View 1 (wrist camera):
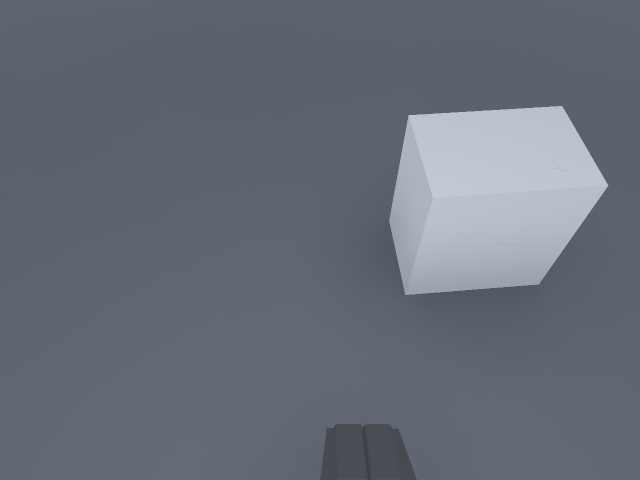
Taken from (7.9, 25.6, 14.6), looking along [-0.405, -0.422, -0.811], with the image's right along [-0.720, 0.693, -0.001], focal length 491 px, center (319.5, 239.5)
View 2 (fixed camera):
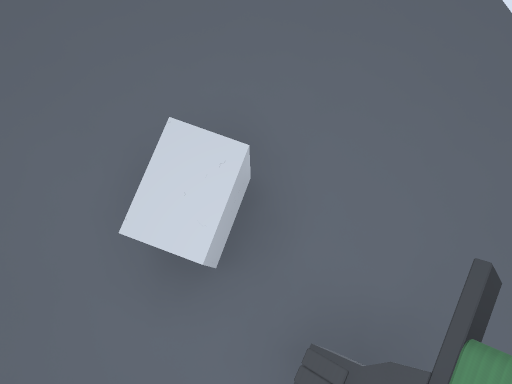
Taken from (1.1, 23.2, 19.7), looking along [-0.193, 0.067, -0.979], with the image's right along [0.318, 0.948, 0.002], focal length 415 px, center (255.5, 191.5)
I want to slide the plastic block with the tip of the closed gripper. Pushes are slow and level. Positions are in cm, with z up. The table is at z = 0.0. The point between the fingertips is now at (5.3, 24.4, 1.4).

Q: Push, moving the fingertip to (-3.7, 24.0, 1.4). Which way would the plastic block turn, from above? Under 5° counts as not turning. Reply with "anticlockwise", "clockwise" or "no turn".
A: anticlockwise
